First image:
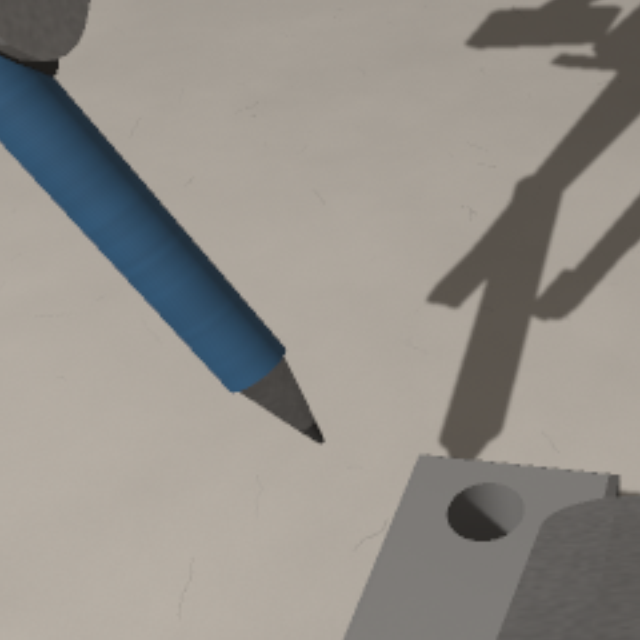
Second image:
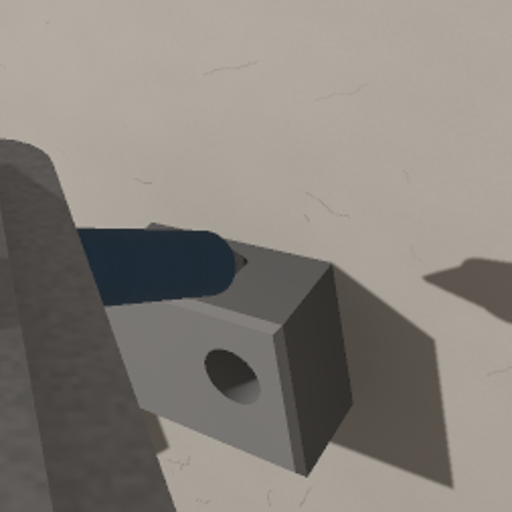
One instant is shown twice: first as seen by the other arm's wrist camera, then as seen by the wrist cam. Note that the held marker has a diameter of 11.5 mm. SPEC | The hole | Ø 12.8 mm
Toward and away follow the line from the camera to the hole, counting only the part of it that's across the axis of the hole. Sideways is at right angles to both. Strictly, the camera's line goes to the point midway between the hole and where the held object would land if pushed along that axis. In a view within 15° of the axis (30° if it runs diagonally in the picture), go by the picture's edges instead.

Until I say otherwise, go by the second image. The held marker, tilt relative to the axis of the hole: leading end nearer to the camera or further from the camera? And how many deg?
25° further
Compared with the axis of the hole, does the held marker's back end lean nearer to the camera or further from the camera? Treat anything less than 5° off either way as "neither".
Nearer
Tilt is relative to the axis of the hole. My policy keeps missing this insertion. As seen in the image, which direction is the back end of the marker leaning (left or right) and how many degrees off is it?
Left, 14 degrees
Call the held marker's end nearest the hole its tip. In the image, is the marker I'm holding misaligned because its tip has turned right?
Yes
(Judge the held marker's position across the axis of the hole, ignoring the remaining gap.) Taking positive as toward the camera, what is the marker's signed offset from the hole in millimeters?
+30.5 mm
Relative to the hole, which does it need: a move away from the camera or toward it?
away
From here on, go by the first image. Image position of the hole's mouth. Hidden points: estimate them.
[485, 511]
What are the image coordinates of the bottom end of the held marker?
[322, 442]
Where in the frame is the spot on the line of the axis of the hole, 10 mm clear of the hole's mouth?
[479, 469]
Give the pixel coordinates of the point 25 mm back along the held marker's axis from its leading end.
[224, 332]
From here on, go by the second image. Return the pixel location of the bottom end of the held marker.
[244, 261]
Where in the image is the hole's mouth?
[231, 376]
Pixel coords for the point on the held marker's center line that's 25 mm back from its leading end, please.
[185, 263]
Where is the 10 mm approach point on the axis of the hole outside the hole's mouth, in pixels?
[209, 405]
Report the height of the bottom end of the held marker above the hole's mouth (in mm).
2.6
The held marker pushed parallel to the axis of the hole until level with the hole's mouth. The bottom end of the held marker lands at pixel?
[250, 254]
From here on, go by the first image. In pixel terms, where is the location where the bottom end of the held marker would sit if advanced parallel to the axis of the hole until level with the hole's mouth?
[325, 452]
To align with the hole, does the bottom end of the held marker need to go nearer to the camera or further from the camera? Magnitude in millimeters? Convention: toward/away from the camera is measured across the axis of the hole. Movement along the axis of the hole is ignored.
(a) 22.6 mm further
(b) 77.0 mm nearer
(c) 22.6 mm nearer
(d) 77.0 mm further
c
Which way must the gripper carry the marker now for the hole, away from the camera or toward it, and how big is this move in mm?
Toward the camera, 22.6 mm.
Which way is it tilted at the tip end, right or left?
right
